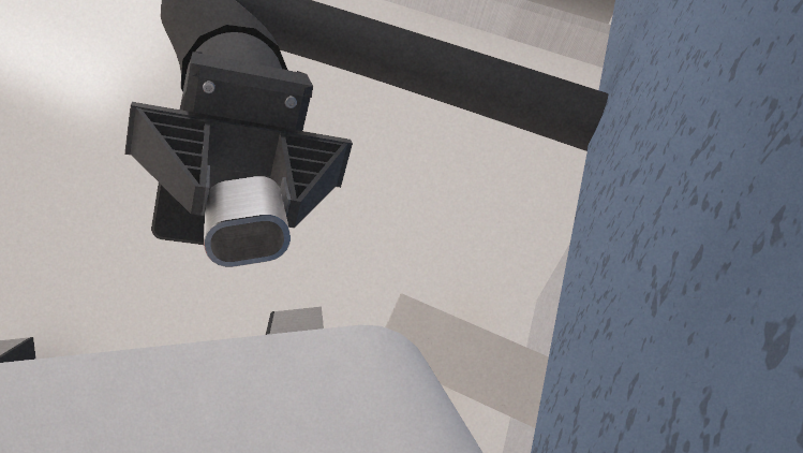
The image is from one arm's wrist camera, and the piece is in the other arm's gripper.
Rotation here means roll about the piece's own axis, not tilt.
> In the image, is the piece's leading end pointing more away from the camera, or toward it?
toward
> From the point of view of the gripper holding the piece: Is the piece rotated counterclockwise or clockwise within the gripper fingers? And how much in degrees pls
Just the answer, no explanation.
19° clockwise
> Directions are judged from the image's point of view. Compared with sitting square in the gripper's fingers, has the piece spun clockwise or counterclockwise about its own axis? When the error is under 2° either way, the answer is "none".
counterclockwise
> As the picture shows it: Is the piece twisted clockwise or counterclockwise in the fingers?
counterclockwise
